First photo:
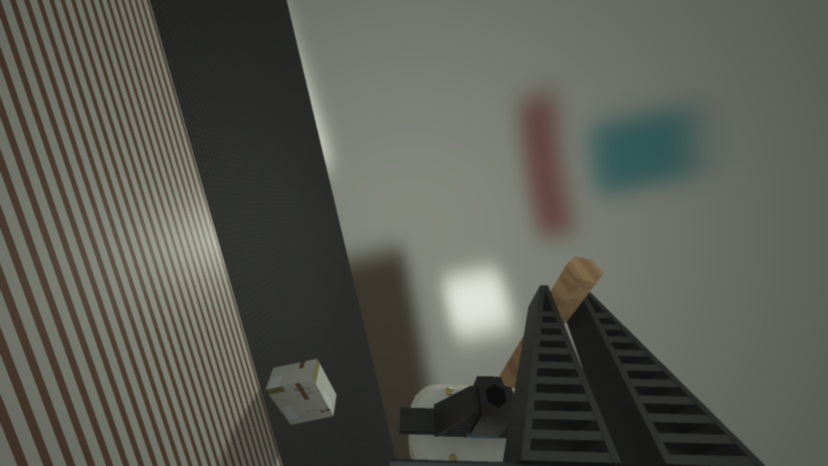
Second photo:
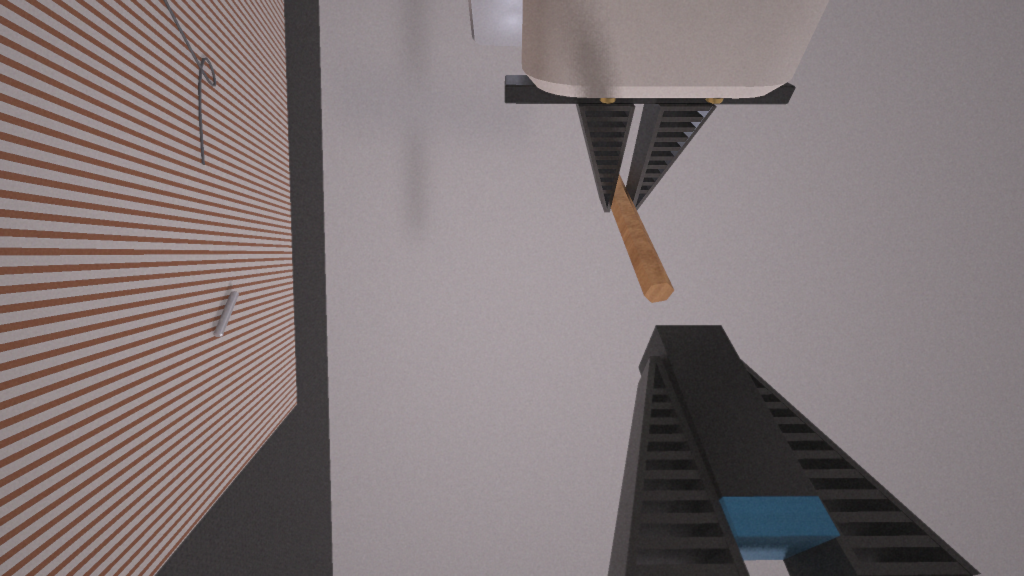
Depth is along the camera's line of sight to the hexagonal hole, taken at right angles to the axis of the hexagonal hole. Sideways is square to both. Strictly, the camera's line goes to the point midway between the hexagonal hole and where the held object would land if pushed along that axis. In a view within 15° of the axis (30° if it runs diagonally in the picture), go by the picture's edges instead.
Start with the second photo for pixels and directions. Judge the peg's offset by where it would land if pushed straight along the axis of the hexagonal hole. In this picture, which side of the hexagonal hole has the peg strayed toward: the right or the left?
It has strayed toward the right.

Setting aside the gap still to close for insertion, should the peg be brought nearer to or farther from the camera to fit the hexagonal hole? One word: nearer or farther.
nearer

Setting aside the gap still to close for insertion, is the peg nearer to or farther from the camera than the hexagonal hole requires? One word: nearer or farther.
farther
